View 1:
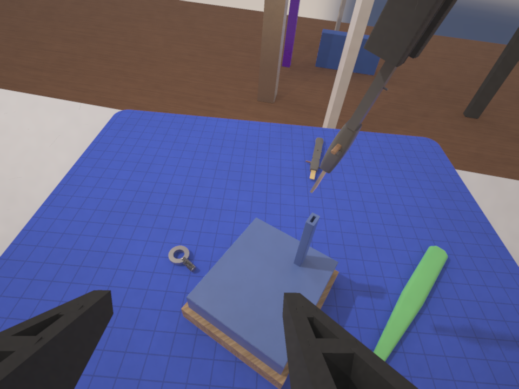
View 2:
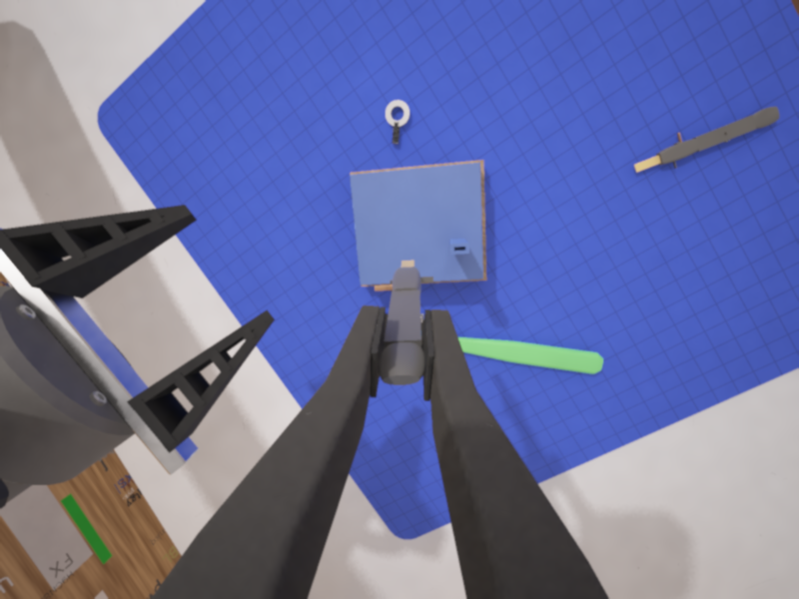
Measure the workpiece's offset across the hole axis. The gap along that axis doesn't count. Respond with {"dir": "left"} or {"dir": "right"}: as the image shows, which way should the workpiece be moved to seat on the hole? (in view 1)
{"dir": "right"}

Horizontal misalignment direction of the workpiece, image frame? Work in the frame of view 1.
left

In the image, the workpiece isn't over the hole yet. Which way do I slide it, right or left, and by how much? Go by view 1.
Right, 4.2 mm

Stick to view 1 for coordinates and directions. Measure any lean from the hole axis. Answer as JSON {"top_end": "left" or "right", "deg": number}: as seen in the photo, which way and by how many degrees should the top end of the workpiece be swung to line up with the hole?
{"top_end": "left", "deg": 11.8}

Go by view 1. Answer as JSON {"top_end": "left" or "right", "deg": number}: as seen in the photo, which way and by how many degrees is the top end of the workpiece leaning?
{"top_end": "right", "deg": 11.8}

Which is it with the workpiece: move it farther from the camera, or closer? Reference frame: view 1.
Move it farther from the camera, 21.1 mm.
